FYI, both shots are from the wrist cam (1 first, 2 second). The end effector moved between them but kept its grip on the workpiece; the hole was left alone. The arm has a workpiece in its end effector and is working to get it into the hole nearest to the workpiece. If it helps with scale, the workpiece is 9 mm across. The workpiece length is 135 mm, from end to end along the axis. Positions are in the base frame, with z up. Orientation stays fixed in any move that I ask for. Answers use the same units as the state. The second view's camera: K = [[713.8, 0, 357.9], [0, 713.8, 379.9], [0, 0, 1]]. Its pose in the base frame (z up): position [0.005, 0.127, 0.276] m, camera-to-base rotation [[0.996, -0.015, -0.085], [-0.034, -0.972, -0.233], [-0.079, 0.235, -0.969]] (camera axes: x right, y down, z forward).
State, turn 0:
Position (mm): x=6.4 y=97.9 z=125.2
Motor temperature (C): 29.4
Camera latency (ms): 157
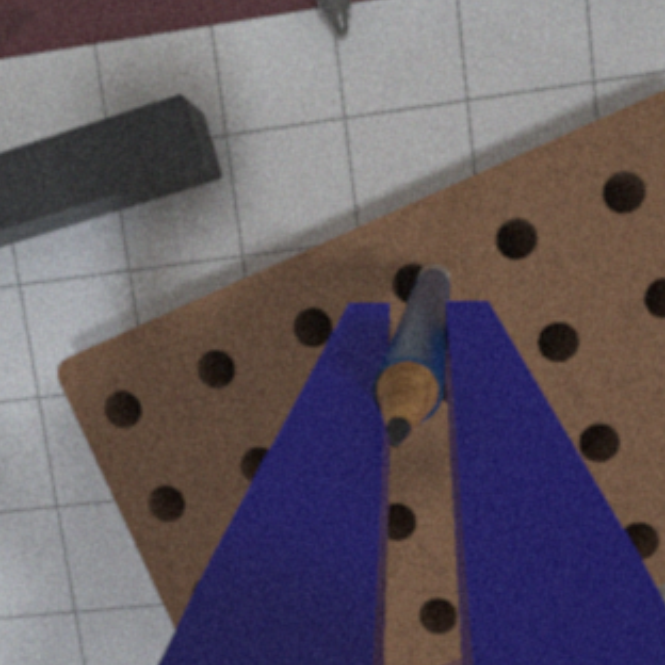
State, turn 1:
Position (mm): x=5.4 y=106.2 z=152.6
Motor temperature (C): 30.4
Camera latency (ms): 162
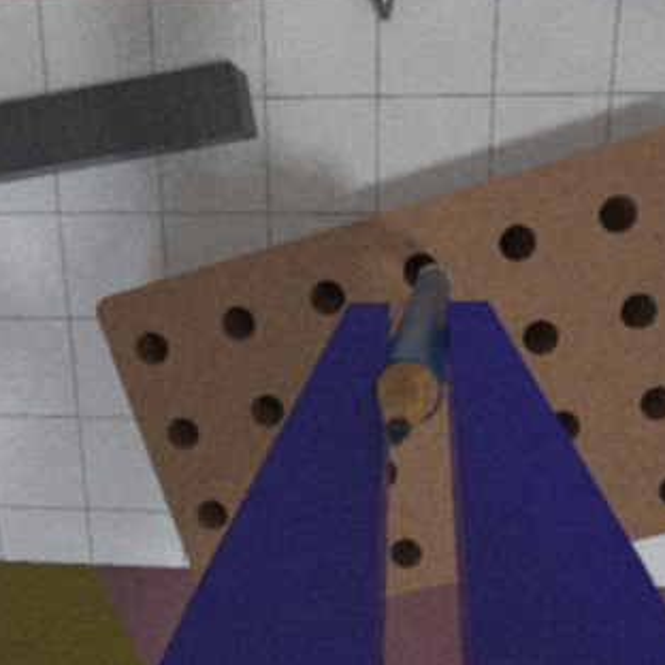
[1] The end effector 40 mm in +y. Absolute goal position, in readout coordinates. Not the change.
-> x=5.4 y=146.2 z=152.6
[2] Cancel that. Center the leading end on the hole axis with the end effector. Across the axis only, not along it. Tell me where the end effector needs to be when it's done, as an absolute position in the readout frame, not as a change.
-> x=1.7 y=106.3 z=152.6
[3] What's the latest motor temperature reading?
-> 30.4 C
